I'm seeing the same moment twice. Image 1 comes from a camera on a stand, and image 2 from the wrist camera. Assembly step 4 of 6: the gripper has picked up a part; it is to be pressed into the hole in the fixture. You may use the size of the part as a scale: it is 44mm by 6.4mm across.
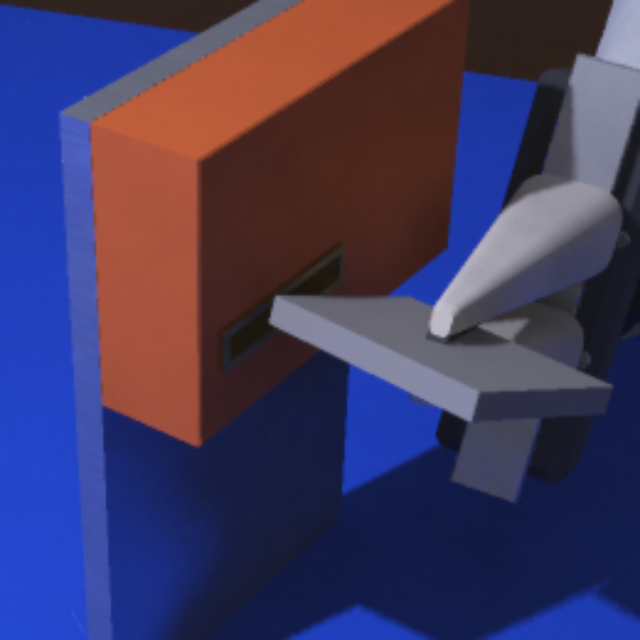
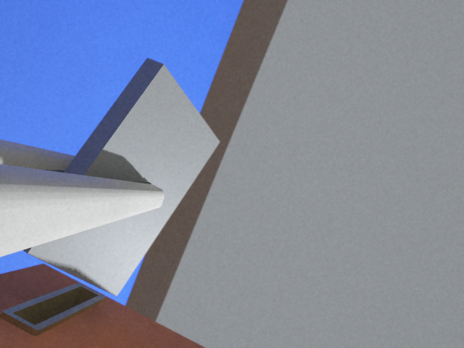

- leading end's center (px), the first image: (341, 309)
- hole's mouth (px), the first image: (286, 306)
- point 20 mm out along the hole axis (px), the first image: (360, 334)
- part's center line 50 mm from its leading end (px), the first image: (506, 385)
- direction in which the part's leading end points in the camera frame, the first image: [-0.61, -0.37, 0.70]
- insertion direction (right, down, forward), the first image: [-0.79, -0.36, 0.50]
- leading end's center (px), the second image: (70, 272)
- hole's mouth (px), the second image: (61, 303)
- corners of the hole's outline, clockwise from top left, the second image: (12, 313), (81, 286), (98, 295), (34, 325)
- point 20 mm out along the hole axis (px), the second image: (89, 241)
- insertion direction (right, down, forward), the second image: [-0.42, 0.91, 0.01]
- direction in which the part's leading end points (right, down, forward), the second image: [-0.53, 0.82, -0.21]
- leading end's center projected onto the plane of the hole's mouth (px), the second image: (53, 307)
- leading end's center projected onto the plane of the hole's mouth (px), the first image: (301, 294)

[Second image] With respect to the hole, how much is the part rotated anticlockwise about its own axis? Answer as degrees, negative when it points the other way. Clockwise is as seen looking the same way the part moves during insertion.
-22.0

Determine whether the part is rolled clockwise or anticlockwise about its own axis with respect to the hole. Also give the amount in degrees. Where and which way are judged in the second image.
clockwise, 22.0°

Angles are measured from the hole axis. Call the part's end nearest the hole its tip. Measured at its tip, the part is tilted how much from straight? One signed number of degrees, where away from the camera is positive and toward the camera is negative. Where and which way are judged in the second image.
-11.3°

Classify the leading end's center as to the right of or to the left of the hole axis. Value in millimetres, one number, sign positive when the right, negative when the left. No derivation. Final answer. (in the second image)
-1.4

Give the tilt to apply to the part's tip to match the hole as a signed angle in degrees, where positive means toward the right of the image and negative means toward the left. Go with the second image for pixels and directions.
+10.1°

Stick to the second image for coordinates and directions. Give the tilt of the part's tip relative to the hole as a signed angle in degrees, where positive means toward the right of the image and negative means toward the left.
-10.1°

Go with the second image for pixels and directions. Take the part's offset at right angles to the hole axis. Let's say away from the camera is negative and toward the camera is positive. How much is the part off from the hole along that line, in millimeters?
+5.6 mm

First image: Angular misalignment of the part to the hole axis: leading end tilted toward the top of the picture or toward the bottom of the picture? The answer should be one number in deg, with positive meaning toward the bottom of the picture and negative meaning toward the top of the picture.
-3.3

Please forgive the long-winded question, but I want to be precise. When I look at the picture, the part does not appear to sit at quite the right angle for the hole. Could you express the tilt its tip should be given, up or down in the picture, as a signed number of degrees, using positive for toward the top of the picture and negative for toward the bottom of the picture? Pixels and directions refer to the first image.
-3.3°
